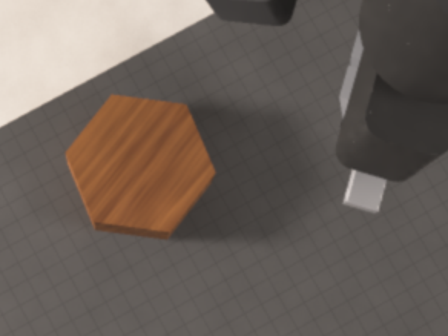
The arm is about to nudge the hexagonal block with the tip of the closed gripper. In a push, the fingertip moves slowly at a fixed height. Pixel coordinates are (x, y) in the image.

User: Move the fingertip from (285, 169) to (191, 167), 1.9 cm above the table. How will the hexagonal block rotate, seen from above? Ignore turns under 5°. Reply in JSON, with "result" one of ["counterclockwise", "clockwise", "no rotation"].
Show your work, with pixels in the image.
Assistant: In the image, it goes mostly left.
The center of mass is at (139, 168).
The push's line passes through the center of mass.
Pushing left, through the center of mass, slides it with almost no turn.
Answer: {"result": "no rotation"}
